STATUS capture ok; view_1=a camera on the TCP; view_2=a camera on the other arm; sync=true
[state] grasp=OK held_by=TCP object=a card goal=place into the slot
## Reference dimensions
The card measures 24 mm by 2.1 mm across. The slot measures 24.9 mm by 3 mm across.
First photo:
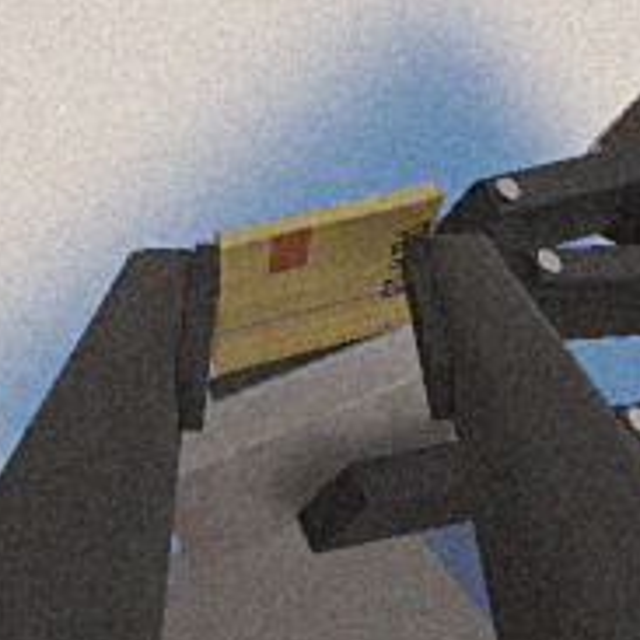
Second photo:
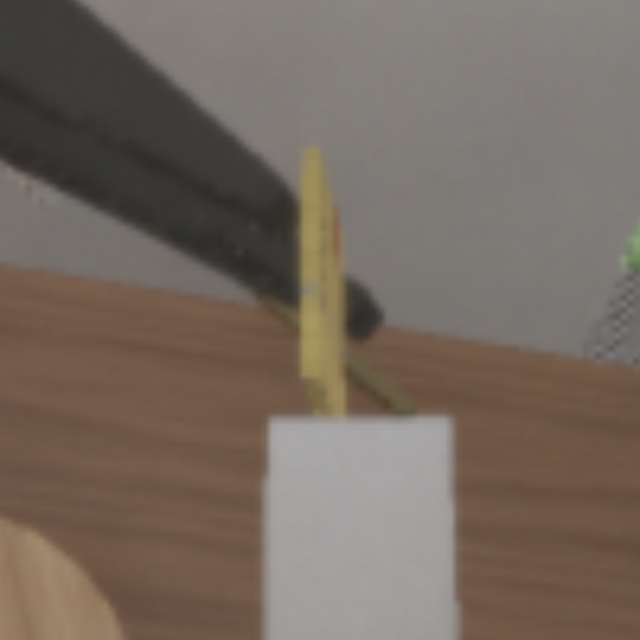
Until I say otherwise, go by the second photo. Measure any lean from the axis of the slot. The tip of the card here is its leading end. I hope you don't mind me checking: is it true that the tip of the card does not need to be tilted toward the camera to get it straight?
No
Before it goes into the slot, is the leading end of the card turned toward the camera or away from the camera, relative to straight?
away
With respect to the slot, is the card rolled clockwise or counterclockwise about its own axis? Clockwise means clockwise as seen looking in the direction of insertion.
clockwise
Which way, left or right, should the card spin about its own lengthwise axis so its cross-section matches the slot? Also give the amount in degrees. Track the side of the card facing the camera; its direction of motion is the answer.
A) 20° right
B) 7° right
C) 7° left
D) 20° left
B
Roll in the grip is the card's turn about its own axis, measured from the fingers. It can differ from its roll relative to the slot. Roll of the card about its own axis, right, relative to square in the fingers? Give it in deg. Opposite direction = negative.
15
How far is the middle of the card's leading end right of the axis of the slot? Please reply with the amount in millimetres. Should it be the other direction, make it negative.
-3.2
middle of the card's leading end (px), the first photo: [310, 342]
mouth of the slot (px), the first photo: [299, 352]
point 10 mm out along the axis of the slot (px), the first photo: [300, 320]
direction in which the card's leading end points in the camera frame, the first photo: [-0.08, 0.45, 0.89]
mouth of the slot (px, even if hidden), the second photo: [349, 483]
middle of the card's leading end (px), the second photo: [324, 412]
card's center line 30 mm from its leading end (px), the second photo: [323, 206]
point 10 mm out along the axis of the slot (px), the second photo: [348, 411]
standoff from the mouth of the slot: 9.9 mm
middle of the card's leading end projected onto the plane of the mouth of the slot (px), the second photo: [324, 483]
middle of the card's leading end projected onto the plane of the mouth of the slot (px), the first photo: [309, 373]
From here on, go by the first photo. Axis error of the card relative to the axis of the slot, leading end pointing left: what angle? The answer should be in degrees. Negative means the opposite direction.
3
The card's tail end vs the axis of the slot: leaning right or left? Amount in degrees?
right, 3°
